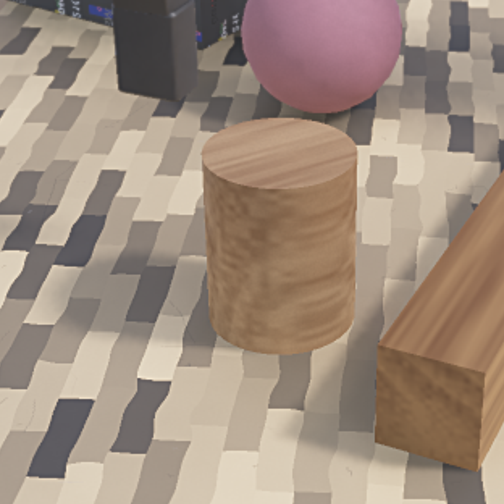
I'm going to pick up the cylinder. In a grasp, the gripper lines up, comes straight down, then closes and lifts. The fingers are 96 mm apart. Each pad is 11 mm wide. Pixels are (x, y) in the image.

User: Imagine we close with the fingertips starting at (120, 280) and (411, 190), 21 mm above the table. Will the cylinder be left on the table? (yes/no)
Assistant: no
